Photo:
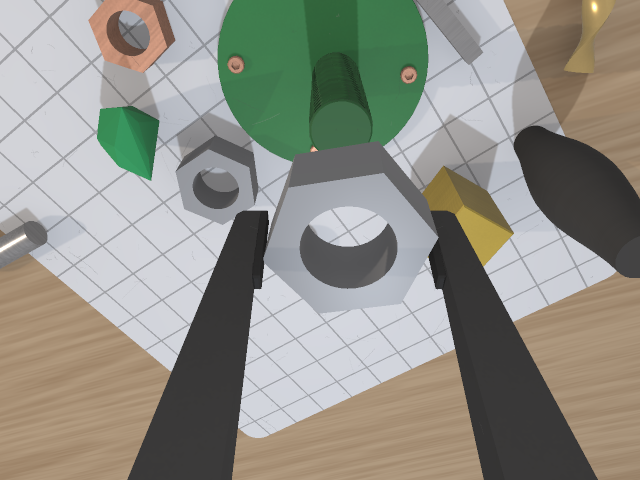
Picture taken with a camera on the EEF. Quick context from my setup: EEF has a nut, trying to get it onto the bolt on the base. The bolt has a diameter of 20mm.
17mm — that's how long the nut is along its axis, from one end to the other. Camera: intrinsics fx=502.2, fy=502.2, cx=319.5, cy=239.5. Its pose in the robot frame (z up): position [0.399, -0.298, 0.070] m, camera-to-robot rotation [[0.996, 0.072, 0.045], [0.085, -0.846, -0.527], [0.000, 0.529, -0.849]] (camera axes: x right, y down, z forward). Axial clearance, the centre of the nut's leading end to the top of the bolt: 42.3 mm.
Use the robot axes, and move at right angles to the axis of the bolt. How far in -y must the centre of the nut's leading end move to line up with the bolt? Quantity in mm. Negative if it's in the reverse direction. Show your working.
Move right ≈ 0.4 mm, along [0.98, 0.20, 0.00]
Move away from the camera ≈ -4.3 mm, along [0.20, -0.98, 0.00]
y: 0.4 × 0.2 + -4.3 × -0.98 = 4.3 mm
So: -4.3
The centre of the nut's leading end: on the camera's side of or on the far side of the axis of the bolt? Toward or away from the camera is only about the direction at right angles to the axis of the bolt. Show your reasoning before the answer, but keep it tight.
Leading end at (347, 210), bolt at (341, 131)
Gap along the axis ≈ 42.3 mm
Pushed straight on, it lands at (341, 144)
Its miss has a component of 13.5 px away from the camera
Scale that way ≈ 3.12 px/mm
Offset = 13.5 / 3.12 = 4.3 mm
So: far side
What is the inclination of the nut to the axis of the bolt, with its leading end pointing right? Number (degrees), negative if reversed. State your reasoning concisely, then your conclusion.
Leading end at (347, 210)
10 mm back along its center line: (348, 232)
If it were straight, that would be at (349, 232)
The difference has a component of 1.7 px left
At about 4.56 px/mm, that's 1.7 / 4.56 = 0.4 mm
Its back end leans asin(0.4 / 10) = 2° that way, so its leading end points right
So: 2
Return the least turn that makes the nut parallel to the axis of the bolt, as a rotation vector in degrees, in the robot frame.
[0, 2, 0]
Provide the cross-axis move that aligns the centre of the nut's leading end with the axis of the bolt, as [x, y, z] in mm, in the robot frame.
[-0.5, 4.3, 0.0]
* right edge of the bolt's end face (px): (370, 127)
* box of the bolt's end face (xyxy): [311, 101, 370, 158]
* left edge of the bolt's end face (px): (311, 134)
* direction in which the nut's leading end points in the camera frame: [0.04, -0.53, 0.85]
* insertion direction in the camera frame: [0.00, -0.53, 0.85]
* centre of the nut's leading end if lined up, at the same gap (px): (347, 194)
